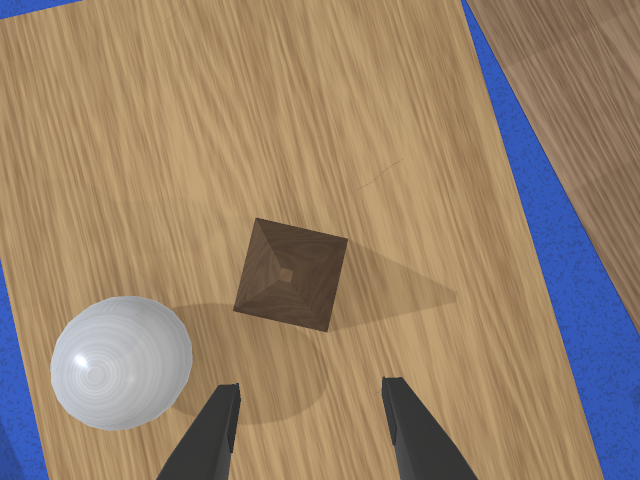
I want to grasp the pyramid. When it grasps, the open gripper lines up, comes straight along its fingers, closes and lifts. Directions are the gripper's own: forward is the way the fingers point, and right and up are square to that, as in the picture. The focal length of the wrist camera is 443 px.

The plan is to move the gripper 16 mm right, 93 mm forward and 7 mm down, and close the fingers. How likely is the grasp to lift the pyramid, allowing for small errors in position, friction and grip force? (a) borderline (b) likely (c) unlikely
c
